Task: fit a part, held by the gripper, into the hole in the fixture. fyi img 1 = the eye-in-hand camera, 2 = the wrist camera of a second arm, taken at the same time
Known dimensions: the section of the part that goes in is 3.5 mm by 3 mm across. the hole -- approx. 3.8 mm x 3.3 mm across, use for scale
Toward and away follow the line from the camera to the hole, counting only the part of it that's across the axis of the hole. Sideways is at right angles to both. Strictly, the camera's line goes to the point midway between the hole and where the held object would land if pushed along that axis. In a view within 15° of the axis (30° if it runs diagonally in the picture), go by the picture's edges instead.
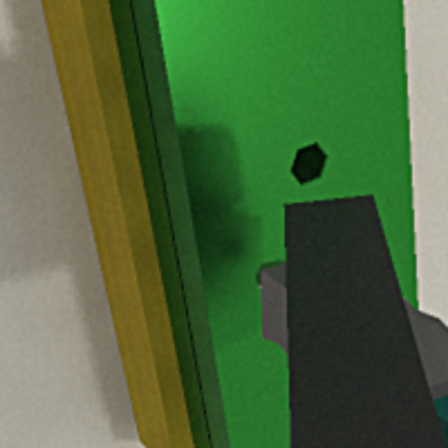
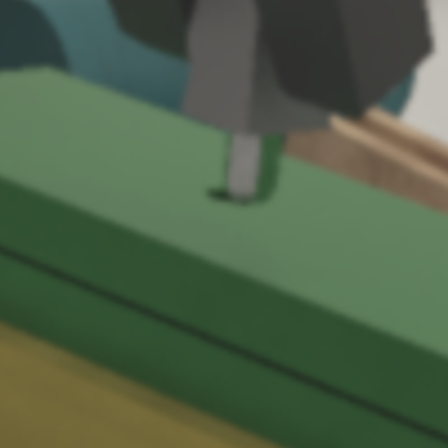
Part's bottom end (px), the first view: (267, 273)
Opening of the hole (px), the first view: (309, 164)
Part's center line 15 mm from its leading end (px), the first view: (367, 343)
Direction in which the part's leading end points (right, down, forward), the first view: [-0.52, -0.36, 0.77]
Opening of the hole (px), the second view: (234, 195)
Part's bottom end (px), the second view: (248, 198)
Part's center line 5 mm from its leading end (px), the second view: (256, 118)
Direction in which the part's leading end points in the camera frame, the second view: [-0.10, 0.97, 0.23]
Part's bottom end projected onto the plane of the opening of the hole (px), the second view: (242, 240)
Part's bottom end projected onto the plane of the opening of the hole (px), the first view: (252, 262)
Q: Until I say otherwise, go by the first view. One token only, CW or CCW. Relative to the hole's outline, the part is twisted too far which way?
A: CW
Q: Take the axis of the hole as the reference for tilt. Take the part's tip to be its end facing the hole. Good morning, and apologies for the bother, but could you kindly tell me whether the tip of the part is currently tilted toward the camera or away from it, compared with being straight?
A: Away
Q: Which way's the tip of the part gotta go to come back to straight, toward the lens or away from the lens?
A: Toward
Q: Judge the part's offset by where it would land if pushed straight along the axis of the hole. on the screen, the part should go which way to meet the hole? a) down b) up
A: b
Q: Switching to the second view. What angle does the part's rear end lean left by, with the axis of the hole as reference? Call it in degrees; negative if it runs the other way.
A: +2
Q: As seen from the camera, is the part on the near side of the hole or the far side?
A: near
